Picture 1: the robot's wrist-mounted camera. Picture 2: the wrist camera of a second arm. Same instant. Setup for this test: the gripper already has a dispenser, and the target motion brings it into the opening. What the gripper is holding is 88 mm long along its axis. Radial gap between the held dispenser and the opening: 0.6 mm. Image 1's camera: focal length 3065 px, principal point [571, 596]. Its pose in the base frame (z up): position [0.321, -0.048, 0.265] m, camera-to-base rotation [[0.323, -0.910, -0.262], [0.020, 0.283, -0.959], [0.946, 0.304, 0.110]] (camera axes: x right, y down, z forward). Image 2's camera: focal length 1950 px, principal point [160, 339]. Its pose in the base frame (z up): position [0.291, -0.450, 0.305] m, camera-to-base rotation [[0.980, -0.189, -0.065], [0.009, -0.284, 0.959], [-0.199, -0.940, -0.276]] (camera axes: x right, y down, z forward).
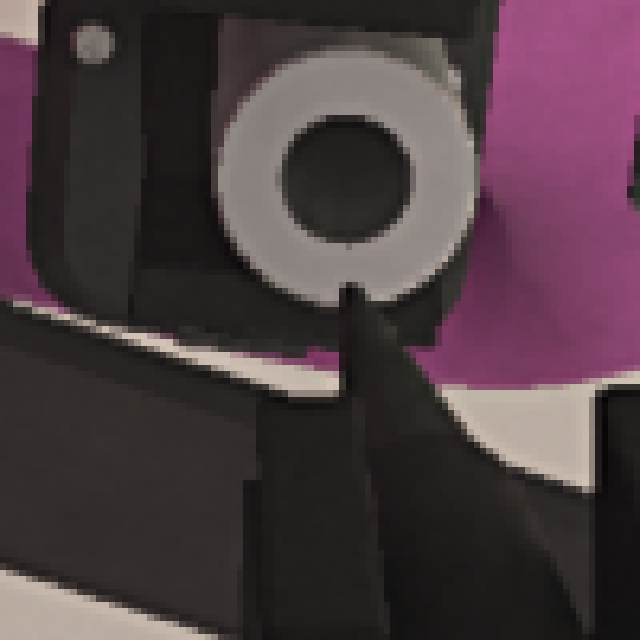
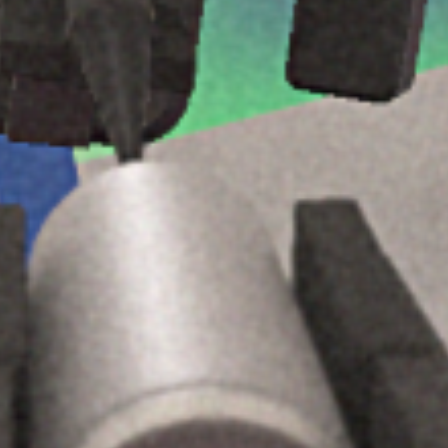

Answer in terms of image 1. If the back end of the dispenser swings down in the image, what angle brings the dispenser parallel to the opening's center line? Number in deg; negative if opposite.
0

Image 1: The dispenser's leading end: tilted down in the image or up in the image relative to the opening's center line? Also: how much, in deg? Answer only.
0°

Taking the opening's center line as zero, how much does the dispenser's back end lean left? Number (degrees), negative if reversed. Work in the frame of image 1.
-3

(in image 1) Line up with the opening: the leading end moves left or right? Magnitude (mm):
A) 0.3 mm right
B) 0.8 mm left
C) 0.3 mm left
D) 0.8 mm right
D
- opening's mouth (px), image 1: [346, 179]
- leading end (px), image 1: [351, 295]
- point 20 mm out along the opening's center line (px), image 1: [355, 245]
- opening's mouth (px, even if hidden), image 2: [153, 281]
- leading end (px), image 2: [132, 171]
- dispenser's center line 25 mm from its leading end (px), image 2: [121, 93]
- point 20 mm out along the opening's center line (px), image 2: [138, 207]
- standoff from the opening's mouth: 34.5 mm
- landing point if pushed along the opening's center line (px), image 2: [155, 290]
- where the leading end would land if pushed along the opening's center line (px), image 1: [336, 175]

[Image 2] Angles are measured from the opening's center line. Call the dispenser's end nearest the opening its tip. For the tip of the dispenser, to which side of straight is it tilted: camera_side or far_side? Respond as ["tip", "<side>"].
["tip", "far_side"]

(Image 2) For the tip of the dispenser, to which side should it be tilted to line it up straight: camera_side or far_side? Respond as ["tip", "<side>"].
["tip", "camera_side"]

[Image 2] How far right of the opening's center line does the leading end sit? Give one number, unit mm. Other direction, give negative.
0.1
